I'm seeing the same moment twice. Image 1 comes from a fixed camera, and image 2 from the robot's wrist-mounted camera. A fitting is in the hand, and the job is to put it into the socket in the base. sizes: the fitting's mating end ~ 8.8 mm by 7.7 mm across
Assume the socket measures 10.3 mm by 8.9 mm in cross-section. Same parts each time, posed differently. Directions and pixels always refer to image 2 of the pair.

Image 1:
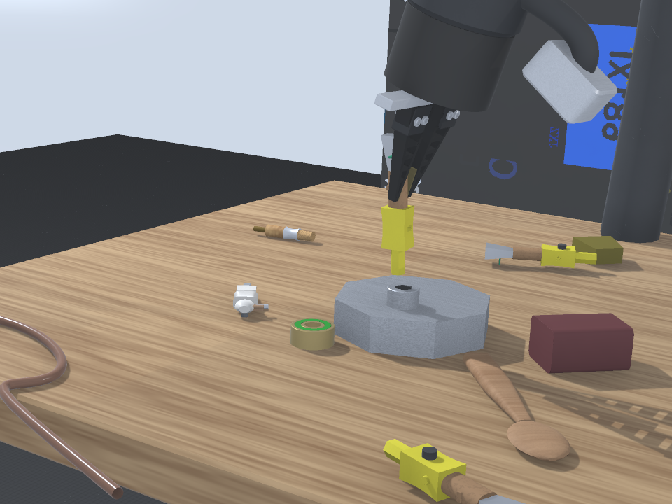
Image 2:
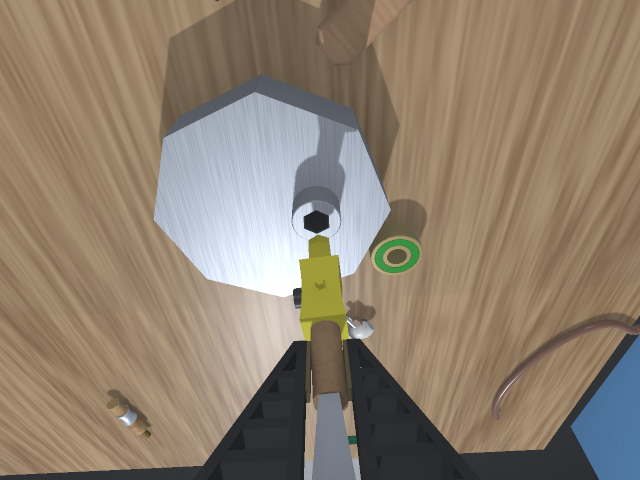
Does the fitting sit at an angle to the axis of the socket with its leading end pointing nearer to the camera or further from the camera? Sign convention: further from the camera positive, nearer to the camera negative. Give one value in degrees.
-3
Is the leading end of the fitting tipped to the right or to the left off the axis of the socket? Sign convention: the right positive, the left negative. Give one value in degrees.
-2
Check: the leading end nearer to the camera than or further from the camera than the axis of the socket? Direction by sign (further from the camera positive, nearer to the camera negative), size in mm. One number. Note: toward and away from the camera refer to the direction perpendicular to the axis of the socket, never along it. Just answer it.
+4
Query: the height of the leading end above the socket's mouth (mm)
8 mm

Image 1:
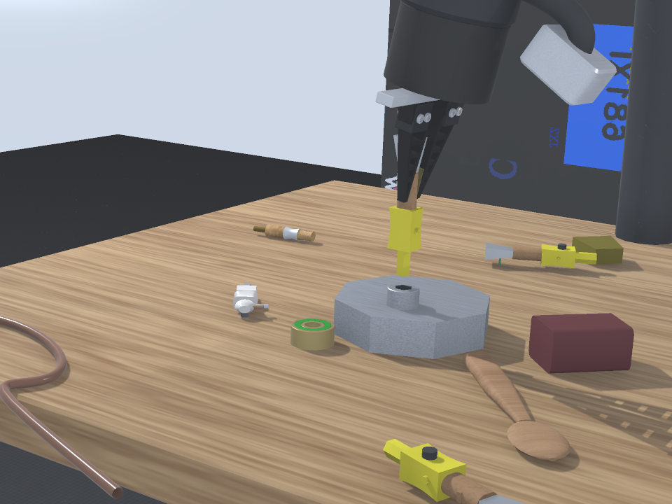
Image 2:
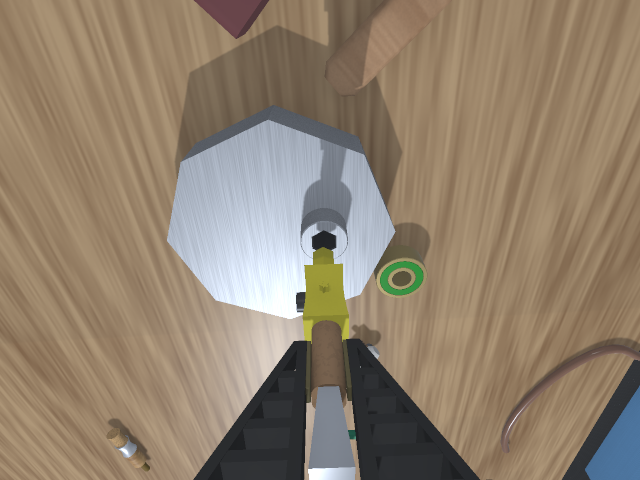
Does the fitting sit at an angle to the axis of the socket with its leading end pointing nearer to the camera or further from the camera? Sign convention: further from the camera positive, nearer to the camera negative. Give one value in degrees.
0
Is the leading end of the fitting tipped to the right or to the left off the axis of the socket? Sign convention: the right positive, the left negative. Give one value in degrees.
0
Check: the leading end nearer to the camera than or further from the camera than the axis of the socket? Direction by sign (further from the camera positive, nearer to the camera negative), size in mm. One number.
+1
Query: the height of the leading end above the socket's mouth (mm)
8 mm

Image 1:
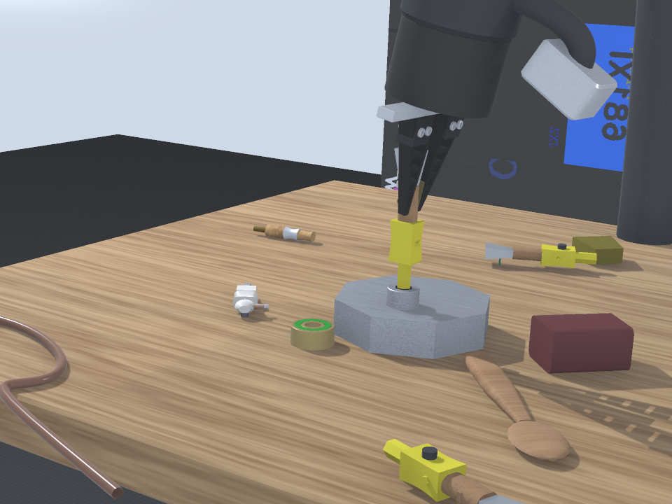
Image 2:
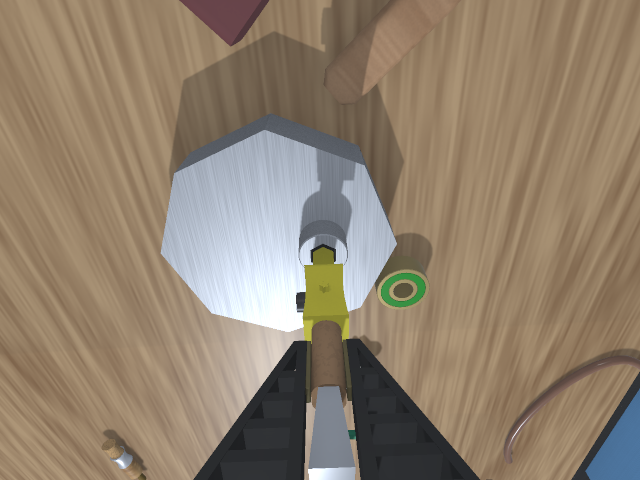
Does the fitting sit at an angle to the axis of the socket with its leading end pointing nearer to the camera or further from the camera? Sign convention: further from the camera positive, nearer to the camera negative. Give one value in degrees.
0
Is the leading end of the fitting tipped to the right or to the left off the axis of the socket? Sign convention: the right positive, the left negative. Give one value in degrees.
0
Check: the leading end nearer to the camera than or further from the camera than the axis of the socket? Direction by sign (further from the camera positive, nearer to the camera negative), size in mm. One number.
0
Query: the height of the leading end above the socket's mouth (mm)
0 mm
